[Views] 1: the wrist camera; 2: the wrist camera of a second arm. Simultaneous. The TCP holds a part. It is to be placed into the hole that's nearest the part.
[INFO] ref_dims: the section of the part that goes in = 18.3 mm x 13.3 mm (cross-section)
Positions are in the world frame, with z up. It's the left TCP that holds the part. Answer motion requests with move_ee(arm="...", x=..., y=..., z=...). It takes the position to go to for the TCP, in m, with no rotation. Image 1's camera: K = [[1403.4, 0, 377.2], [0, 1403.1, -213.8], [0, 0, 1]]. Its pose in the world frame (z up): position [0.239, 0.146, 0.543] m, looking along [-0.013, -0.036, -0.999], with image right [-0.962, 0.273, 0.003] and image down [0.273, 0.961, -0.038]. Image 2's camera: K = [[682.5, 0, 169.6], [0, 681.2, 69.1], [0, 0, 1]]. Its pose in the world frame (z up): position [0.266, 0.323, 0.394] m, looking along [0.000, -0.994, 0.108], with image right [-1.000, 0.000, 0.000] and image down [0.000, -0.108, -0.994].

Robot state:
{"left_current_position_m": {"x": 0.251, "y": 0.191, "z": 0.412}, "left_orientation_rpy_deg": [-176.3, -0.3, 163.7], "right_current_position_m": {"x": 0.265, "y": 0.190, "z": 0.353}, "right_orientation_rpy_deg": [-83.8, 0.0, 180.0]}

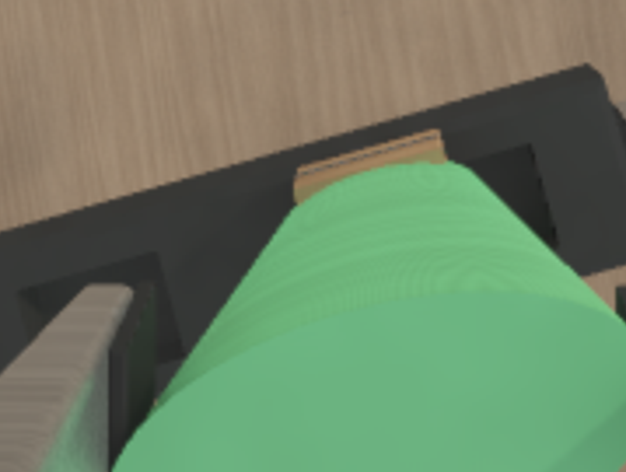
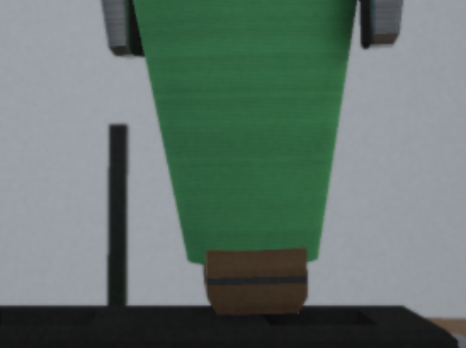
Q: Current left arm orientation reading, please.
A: [-176.3, -0.3, 163.7]
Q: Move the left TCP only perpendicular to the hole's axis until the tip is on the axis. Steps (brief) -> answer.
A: Now at {"x": 0.251, "y": 0.191, "z": 0.412}
Move by {"x": -0.010, "y": 0.006, "z": 0.000}
x: 0.251 - 0.010 = 0.241
y: 0.191 + 0.006 = 0.197
z: 0.412 + 0.000 = 0.412
=> move_ee(arm="left", x=0.241, y=0.197, z=0.412)
